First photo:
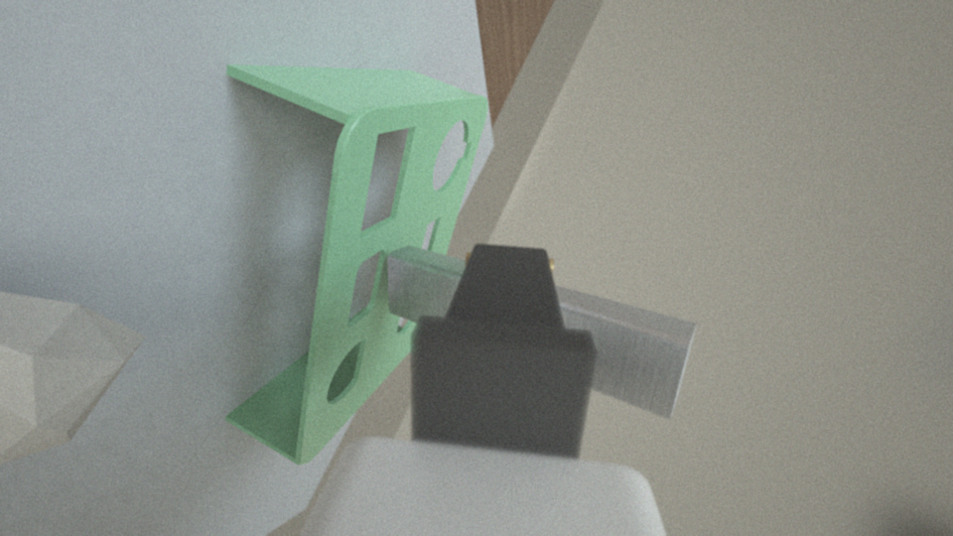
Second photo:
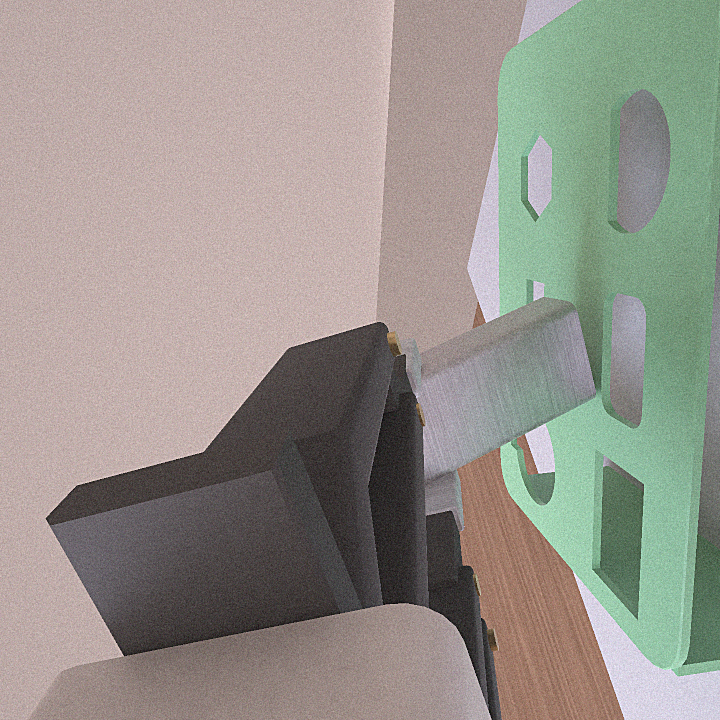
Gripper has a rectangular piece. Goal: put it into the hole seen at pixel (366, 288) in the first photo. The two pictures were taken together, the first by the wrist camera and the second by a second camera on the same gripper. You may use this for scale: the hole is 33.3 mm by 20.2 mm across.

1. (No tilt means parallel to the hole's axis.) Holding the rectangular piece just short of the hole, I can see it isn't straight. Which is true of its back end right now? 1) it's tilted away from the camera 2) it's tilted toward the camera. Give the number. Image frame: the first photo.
2
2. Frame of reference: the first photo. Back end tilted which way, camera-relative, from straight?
Toward the camera.
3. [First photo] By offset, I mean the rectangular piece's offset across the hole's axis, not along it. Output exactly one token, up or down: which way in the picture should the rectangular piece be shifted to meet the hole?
down
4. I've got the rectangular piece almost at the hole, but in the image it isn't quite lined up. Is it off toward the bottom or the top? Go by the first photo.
top
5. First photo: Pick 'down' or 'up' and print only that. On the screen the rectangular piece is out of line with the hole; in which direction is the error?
up
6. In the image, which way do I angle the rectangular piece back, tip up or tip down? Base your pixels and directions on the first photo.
Tip up
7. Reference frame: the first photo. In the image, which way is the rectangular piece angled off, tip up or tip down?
Tip down
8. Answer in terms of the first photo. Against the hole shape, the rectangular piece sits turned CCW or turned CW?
CW
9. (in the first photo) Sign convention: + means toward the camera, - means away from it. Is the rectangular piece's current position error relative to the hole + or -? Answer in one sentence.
The error is -.
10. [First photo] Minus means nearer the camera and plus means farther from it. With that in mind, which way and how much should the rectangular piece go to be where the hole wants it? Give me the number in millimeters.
-13.7 mm
